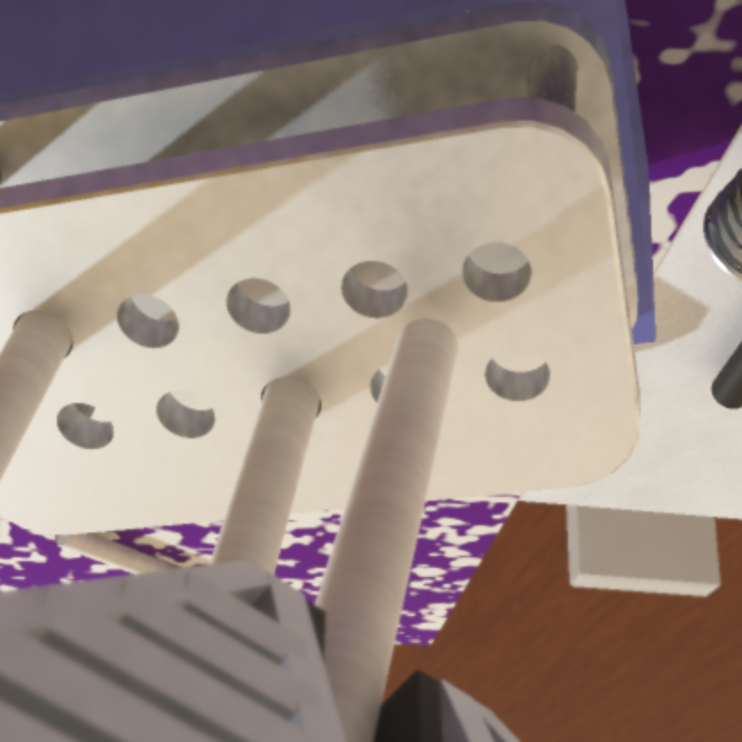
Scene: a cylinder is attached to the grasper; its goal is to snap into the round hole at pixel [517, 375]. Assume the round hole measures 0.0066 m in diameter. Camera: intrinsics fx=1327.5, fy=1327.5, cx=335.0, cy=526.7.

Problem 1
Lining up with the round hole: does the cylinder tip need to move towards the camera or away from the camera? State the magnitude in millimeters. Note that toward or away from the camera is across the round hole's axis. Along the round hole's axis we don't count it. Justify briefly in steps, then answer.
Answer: Tip at [427, 346], round hole at [517, 375]
Gap along the axis ≈ 5.1 mm
Pushed straight in, it lands at [432, 317]
Its miss has a component of 47.5 px towards the camera
Scale that way ≈ 8.28 px/mm
Offset = 47.5 / 8.28 = 5.7 mm
Answer: 5.7 mm away
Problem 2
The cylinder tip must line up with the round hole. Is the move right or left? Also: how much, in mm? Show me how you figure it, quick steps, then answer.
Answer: Tip at [427, 346], round hole at [517, 375]
Gap along the axis ≈ 5.1 mm
Pushed straight in, it lands at [432, 317]
Its miss has a component of 91.7 px left
Scale that way ≈ 10.02 px/mm
Offset = 91.7 / 10.02 = 9.2 mm
Answer: 9.2 mm right
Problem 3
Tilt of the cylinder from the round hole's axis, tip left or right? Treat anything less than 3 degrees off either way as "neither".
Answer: neither
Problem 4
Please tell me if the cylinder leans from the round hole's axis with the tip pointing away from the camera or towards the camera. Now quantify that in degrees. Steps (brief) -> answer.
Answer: If it were straight, the cylinder would be seen about 35° from end-on
It's seen about 26° from end-on
Its back end leans 35 - 26 = 9° towards the camera, so its tip points away from the camera
Answer: 9 degrees away
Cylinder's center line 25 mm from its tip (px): [392, 480]
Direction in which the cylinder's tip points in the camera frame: [0.17, -0.55, 0.82]
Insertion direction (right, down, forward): [0.15, -0.67, 0.73]
